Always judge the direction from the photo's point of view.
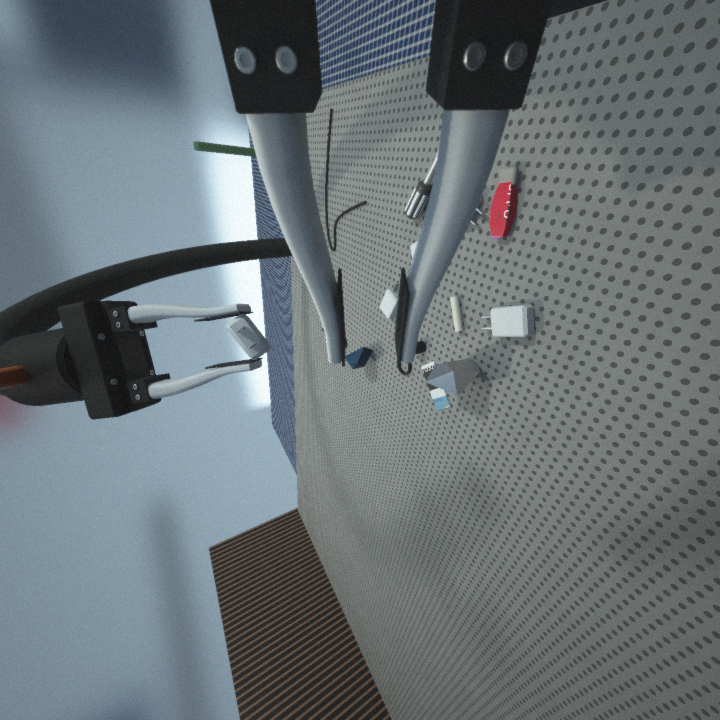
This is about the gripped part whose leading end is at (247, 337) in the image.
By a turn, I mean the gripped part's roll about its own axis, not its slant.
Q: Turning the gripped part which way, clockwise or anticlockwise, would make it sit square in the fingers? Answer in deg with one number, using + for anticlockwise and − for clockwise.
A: -26.4
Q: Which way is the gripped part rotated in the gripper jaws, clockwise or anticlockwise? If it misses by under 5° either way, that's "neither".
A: Anticlockwise
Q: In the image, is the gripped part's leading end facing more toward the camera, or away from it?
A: Toward
